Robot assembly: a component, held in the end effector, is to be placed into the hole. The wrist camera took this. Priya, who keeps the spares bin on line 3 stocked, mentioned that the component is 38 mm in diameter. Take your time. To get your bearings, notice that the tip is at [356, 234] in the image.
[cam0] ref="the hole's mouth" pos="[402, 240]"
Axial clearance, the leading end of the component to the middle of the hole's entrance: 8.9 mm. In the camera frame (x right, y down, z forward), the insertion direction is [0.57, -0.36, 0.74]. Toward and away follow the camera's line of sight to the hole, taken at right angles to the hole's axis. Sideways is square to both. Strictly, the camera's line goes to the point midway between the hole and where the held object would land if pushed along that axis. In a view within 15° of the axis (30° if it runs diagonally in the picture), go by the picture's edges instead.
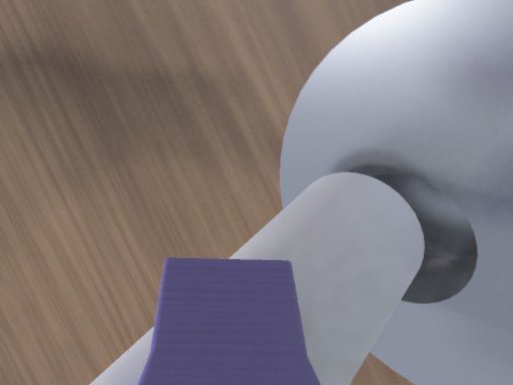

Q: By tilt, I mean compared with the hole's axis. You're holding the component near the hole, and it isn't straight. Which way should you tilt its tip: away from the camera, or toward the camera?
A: toward
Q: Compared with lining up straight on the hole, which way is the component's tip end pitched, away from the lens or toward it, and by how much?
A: Away from the lens, 2°
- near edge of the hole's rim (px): [445, 193]
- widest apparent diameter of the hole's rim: 150 px
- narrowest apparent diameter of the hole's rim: 117 px
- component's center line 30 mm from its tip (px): [310, 289]
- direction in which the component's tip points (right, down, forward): [0.53, -0.35, 0.77]
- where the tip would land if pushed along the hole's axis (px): [369, 221]
